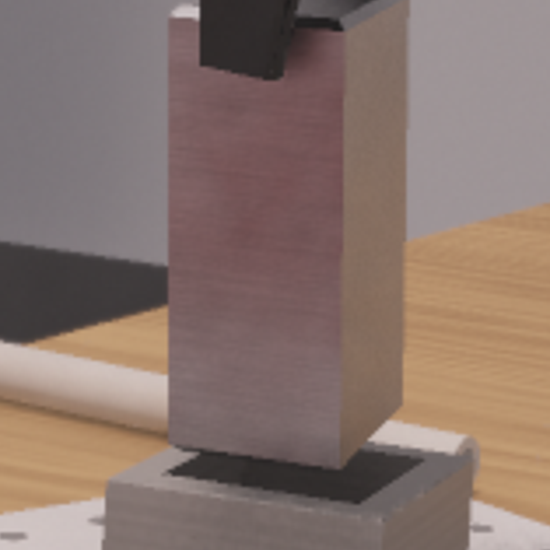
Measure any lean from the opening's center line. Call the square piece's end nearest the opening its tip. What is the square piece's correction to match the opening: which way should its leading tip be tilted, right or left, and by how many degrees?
Left, 3 degrees
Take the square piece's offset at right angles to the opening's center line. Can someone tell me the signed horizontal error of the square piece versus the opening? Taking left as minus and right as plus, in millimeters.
-2 mm
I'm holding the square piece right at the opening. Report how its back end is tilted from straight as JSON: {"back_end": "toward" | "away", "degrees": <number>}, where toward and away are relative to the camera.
{"back_end": "toward", "degrees": 8}
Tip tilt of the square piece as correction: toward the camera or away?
As correction, the tip should be tilted 8° toward the camera.
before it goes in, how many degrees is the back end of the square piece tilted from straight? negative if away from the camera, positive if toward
+8°
